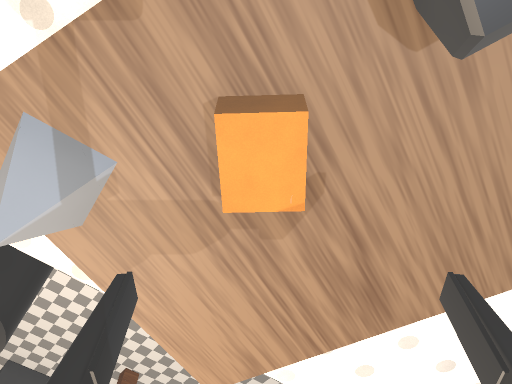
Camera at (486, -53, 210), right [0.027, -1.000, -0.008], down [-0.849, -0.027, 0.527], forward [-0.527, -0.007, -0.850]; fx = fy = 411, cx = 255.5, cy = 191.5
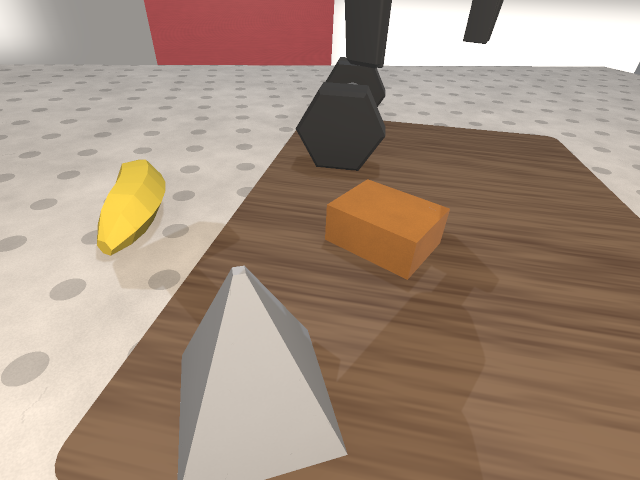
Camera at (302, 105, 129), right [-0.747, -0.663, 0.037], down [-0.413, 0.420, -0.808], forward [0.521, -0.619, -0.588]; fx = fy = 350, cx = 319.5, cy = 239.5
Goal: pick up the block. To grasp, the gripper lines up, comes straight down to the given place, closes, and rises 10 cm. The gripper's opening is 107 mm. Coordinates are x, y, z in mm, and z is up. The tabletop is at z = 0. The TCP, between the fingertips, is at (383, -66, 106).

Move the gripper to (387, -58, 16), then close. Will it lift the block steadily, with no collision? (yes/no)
yes
